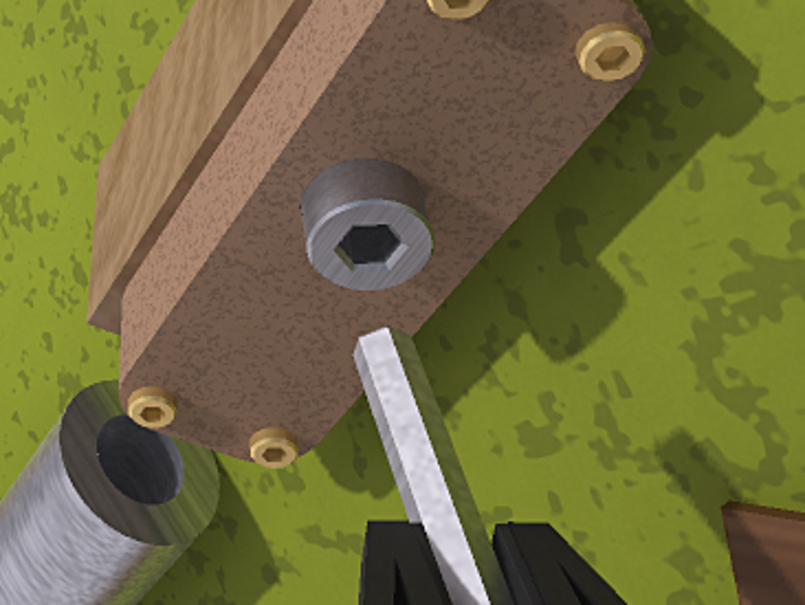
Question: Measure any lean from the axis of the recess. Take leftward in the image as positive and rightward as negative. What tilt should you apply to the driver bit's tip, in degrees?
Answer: -8°
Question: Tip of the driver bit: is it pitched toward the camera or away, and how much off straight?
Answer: Toward, 12°
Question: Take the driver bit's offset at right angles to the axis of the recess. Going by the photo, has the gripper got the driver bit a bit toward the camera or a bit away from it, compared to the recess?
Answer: A bit away from the camera, 1.1 mm.
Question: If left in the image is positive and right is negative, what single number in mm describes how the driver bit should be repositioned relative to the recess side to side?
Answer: -1.0 mm
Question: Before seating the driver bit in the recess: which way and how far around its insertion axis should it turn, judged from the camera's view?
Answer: clockwise 21°
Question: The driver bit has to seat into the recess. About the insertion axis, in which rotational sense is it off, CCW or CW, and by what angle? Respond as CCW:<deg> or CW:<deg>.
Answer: CCW:21
